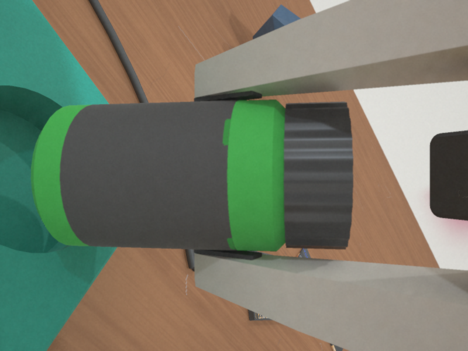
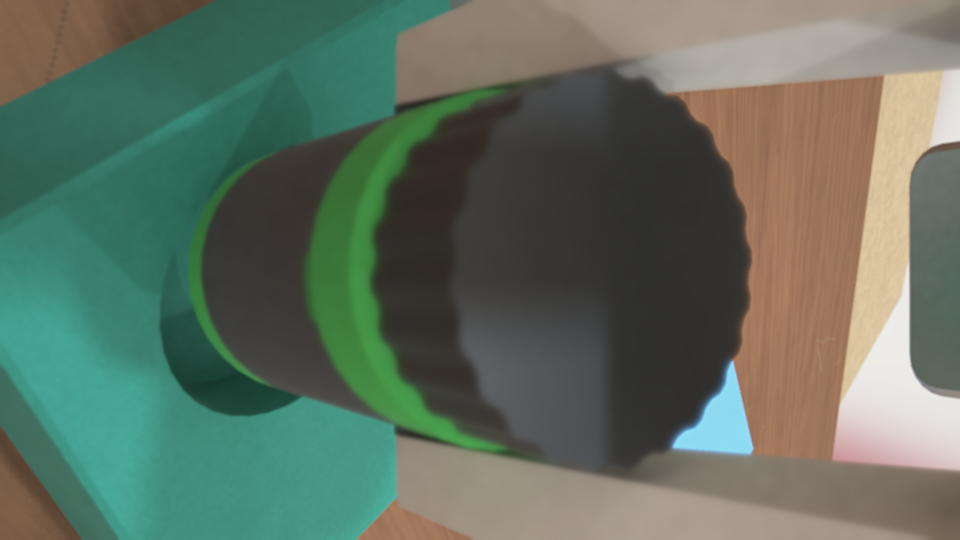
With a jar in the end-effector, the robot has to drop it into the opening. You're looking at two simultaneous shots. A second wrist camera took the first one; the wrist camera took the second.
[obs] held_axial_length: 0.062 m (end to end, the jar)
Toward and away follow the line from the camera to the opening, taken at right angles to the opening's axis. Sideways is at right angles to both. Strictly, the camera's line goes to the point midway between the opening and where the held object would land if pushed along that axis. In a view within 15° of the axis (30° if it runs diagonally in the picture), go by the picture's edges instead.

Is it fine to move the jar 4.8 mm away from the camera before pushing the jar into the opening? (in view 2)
No. Swing the jar's rear end 9° down in the image and 26° away from the camera, pivoting on its leading end. Then make that move, and slide it straight in.
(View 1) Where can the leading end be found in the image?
(69, 175)
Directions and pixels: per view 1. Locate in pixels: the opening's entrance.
(35, 166)
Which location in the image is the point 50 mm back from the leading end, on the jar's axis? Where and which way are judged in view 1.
(284, 175)
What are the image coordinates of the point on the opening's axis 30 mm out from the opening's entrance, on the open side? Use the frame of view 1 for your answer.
(124, 119)
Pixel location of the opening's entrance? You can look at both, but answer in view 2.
(286, 284)
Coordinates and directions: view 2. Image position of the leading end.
(304, 269)
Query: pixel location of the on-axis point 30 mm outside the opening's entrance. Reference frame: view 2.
(443, 359)
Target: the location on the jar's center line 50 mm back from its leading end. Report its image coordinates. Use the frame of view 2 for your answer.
(524, 269)
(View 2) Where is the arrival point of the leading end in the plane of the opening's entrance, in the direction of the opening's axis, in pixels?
(273, 255)
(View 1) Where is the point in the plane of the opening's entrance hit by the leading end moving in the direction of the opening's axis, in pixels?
(52, 183)
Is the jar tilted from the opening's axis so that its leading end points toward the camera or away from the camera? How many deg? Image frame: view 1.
Toward, 14°
